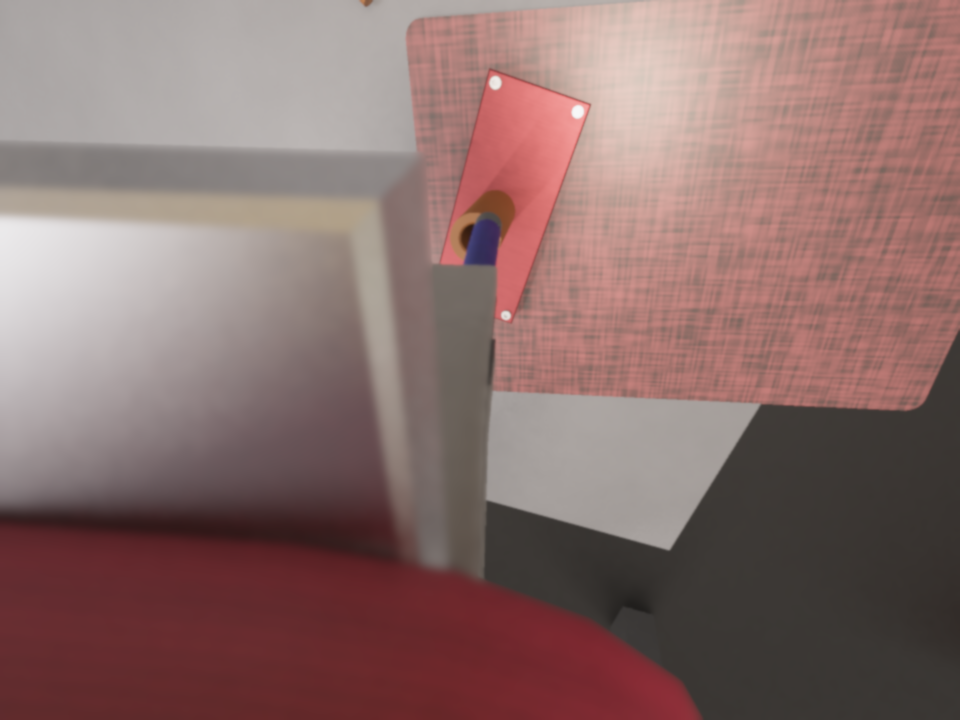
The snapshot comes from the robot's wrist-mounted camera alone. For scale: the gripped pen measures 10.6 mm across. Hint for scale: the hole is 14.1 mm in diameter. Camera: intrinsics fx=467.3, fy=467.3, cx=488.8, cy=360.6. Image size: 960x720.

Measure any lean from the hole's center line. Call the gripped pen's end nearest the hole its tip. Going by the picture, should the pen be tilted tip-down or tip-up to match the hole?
tip-down

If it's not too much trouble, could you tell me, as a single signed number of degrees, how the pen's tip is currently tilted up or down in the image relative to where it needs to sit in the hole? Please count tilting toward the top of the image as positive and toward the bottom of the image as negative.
+5.7°

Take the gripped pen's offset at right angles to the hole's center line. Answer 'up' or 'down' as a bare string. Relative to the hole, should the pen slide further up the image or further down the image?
down

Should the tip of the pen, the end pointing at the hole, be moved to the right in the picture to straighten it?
Yes

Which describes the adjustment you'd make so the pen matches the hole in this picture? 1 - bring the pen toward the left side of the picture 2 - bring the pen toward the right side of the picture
1

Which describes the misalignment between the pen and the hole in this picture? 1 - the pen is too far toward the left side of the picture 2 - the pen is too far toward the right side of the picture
2

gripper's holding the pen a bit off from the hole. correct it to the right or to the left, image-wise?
to the left
